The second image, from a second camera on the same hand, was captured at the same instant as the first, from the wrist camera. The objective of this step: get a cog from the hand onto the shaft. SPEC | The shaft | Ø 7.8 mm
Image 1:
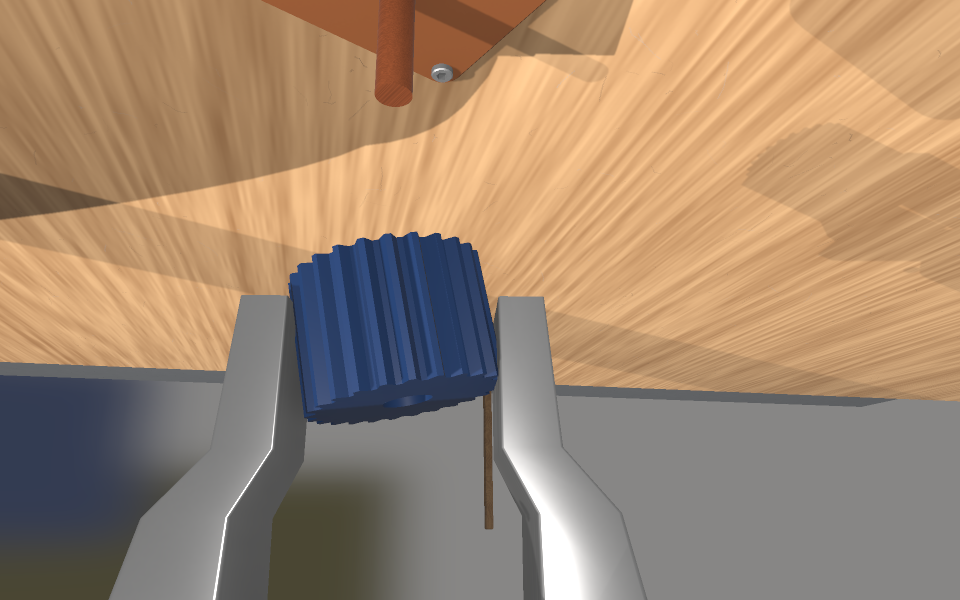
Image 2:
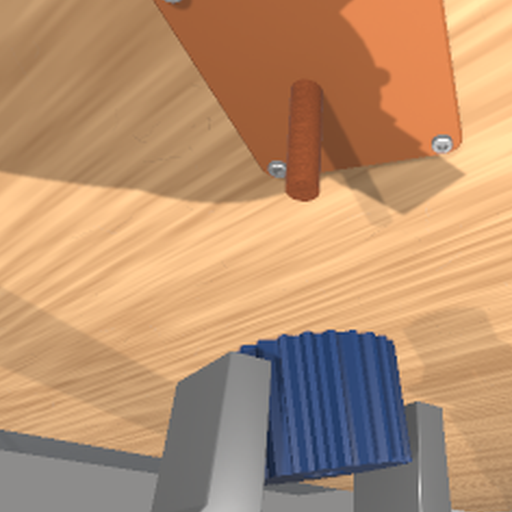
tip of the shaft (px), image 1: x=393, y=95
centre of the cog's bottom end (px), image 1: x=386, y=273
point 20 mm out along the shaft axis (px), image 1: x=390, y=181
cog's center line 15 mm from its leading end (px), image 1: x=399, y=353
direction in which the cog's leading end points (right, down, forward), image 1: [-0.20, -0.93, 0.29]
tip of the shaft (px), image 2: x=302, y=190
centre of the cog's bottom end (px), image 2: x=310, y=356
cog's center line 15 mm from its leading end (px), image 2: x=319, y=430
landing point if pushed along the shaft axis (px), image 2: x=316, y=181
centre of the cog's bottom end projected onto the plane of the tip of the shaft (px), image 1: x=393, y=80
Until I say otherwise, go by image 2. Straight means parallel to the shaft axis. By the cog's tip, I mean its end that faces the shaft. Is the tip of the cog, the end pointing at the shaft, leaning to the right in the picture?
No
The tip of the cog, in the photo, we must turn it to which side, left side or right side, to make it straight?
right
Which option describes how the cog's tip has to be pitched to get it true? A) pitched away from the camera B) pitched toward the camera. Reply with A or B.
A
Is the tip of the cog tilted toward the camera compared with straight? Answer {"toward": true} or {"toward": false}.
{"toward": true}
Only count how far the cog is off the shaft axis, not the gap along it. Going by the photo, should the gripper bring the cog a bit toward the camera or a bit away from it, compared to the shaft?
A bit away from the camera, 3.9 mm.
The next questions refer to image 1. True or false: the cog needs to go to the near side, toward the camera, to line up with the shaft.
False
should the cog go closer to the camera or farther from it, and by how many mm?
farther from the camera, 5.0 mm
